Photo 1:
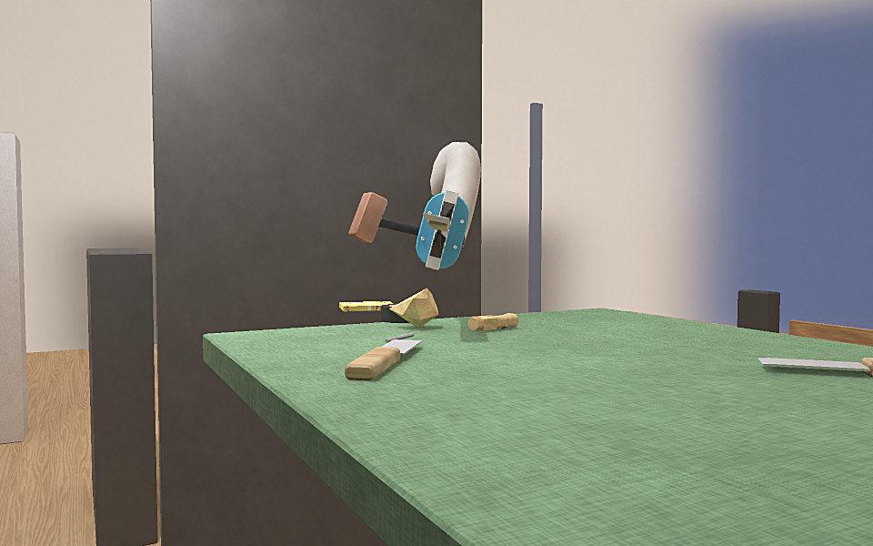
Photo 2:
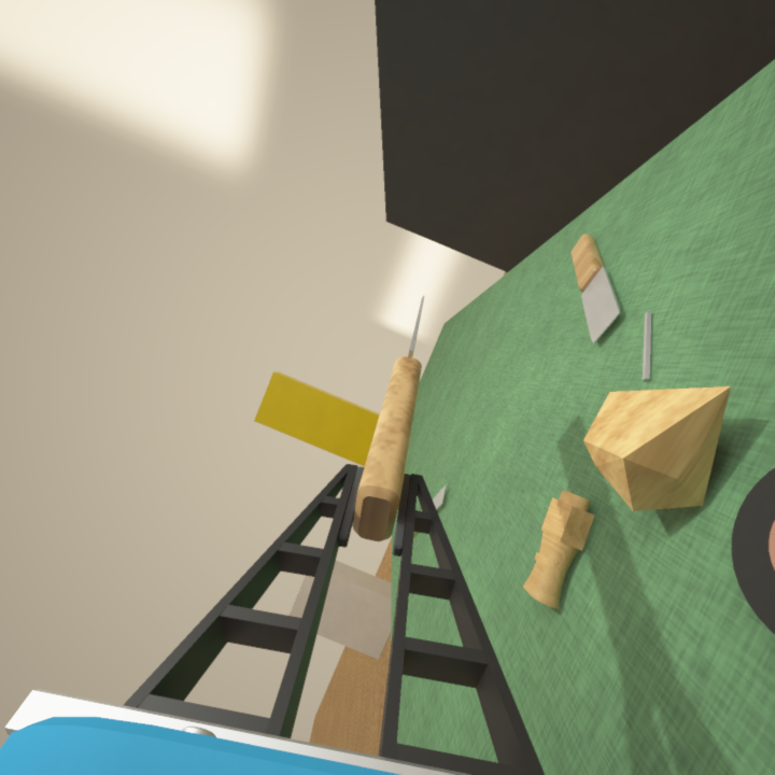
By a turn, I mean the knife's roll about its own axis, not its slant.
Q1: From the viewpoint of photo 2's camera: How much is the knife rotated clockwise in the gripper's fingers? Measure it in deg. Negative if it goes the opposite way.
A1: +3.2
